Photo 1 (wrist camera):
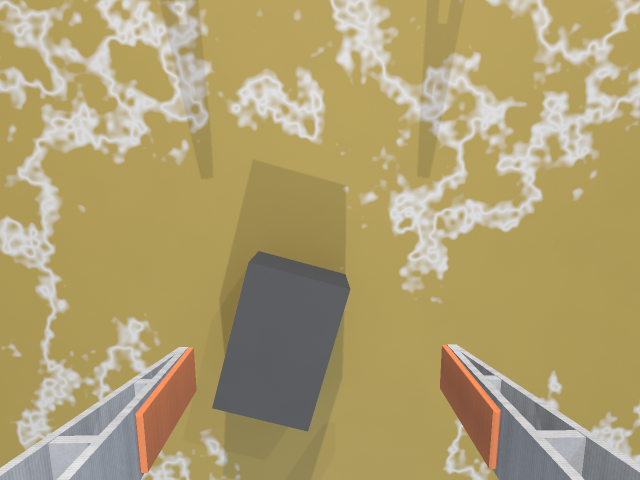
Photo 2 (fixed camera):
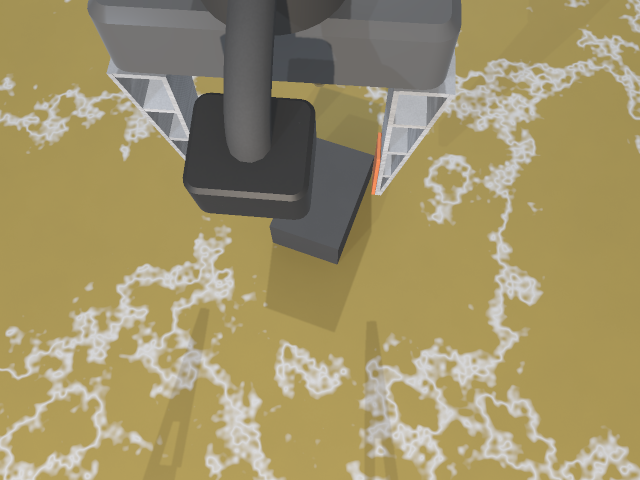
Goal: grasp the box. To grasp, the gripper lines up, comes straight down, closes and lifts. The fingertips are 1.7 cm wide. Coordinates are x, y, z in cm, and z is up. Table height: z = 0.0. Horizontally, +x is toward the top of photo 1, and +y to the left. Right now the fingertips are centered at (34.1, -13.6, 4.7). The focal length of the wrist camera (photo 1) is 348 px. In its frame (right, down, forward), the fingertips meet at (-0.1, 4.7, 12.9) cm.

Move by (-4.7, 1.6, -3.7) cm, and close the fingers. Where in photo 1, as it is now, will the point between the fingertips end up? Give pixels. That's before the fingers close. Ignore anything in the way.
(286, 419)

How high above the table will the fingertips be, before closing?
1.0 cm

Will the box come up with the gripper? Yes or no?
No
